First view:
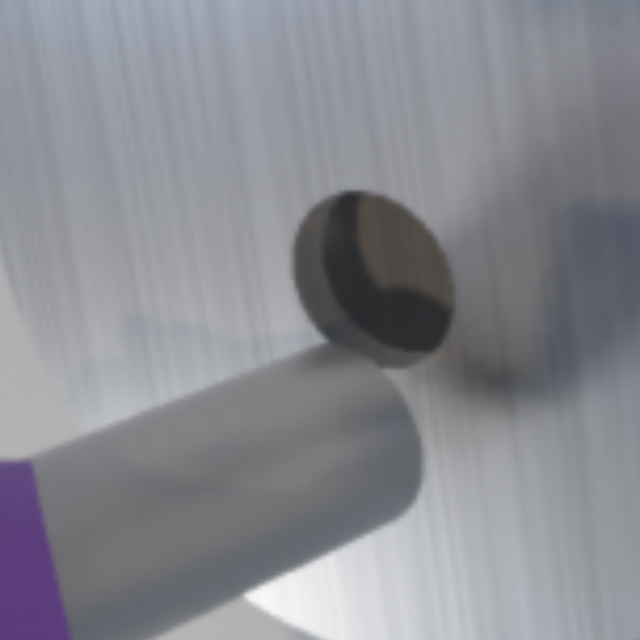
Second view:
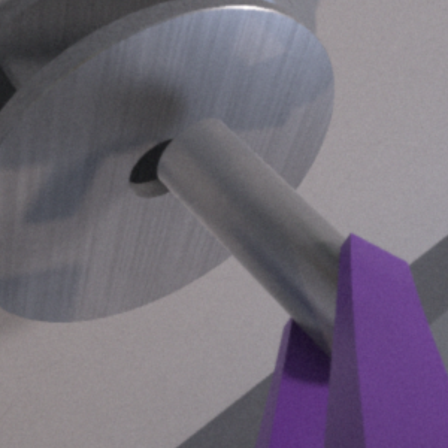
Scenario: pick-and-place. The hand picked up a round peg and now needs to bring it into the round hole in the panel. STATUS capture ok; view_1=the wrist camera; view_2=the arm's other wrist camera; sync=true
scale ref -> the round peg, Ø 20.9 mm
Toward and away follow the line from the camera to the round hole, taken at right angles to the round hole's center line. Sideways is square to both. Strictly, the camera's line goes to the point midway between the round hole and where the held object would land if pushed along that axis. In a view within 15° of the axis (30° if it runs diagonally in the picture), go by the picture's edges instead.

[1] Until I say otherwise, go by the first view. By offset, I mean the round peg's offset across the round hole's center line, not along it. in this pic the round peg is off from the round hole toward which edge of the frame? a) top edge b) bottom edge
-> b

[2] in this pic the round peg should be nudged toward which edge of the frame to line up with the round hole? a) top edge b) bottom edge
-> a

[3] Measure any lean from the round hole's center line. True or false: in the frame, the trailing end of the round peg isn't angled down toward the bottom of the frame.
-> True

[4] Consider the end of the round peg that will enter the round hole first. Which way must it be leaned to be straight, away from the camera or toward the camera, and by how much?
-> Away from the camera, 5.9°

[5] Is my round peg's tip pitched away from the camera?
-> No.
